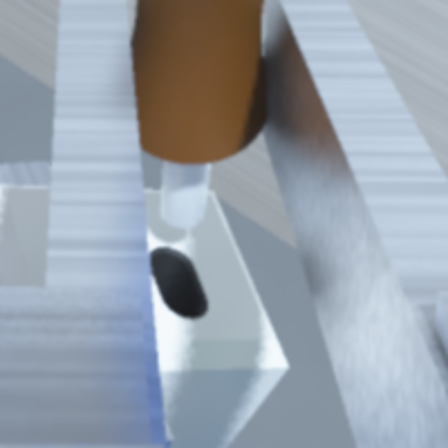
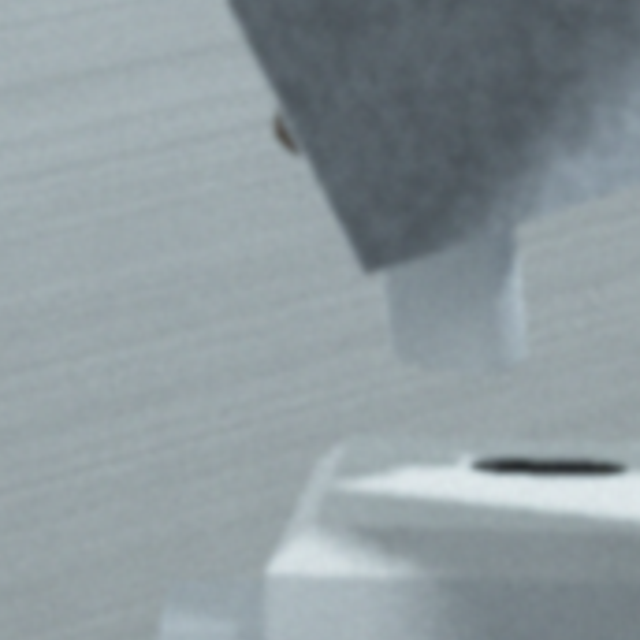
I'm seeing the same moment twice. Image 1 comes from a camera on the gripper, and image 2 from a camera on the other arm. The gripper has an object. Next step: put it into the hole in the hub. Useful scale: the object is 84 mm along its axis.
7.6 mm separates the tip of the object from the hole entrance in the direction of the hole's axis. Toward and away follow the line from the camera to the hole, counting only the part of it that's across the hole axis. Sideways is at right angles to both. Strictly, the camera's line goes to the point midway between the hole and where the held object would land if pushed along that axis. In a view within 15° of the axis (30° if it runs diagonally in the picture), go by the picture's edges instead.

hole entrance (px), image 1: (177, 282)
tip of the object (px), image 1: (184, 200)
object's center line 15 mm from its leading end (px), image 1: (191, 108)
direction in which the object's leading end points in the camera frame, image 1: [0.00, 0.76, 0.65]
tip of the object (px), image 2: (457, 353)
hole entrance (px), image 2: (547, 468)
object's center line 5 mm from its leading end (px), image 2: (450, 284)
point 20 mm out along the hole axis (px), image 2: (558, 163)
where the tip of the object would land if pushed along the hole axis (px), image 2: (454, 466)
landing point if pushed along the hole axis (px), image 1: (159, 240)

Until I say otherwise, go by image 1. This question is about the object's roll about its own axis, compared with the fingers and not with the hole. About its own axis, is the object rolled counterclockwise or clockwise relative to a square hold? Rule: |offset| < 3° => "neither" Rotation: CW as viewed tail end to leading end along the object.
clockwise

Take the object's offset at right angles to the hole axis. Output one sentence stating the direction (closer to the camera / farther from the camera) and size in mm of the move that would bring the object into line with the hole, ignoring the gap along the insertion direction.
Move it 4 mm closer to the camera.

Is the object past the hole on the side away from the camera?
Yes

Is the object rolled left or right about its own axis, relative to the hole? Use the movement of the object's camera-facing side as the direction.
left

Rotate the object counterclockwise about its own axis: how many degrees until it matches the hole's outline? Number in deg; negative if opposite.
+27
